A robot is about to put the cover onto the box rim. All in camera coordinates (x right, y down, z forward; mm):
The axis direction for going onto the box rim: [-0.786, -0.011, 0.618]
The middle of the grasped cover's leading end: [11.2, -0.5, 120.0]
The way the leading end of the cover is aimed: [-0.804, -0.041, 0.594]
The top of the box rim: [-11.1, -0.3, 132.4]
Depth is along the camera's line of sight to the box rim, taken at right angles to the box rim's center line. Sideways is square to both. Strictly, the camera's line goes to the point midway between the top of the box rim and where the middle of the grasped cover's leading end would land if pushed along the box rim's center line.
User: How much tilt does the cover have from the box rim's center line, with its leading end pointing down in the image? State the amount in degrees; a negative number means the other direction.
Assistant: -2

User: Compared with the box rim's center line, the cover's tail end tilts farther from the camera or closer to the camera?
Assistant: farther

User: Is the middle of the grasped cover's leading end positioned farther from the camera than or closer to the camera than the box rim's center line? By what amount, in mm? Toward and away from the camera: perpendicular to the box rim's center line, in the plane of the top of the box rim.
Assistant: 4.0 mm farther

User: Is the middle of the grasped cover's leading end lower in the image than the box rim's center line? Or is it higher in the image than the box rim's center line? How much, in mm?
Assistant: 0.5 mm higher
